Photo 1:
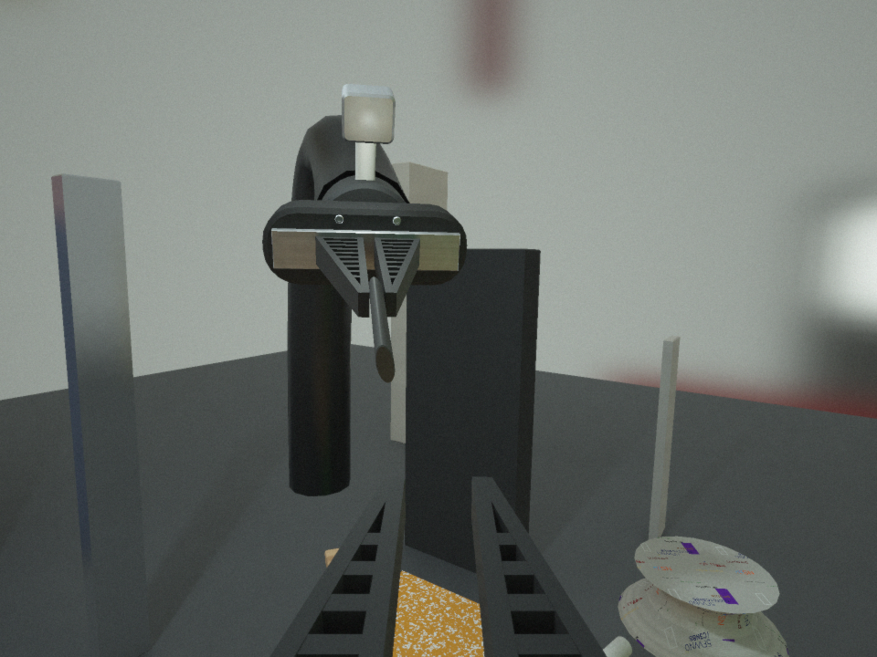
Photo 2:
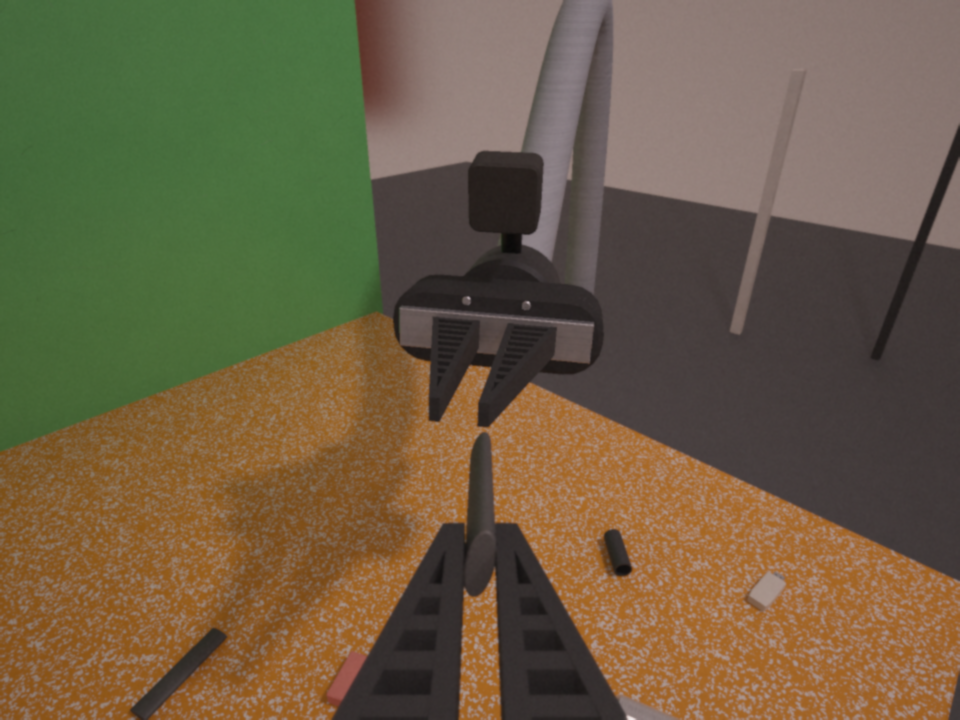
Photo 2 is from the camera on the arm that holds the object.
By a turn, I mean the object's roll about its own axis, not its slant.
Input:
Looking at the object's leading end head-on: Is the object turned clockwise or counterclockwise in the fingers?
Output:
counterclockwise
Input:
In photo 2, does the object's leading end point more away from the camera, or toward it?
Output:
away
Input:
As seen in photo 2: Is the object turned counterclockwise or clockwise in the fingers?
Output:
clockwise
